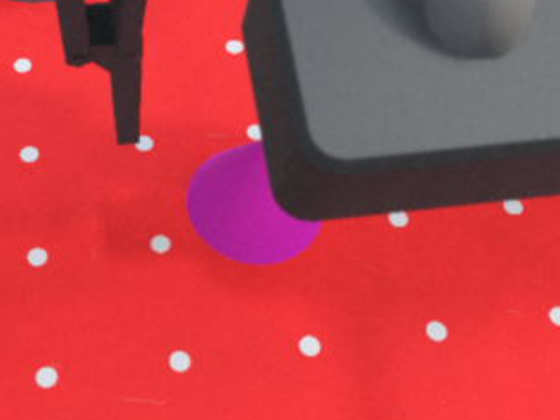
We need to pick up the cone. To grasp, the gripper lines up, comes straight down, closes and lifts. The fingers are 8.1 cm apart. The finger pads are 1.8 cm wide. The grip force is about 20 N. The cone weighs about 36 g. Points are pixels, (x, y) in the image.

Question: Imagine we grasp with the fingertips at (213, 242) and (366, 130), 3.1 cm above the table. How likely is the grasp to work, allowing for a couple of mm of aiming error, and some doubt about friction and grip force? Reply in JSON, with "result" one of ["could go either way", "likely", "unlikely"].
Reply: {"result": "unlikely"}
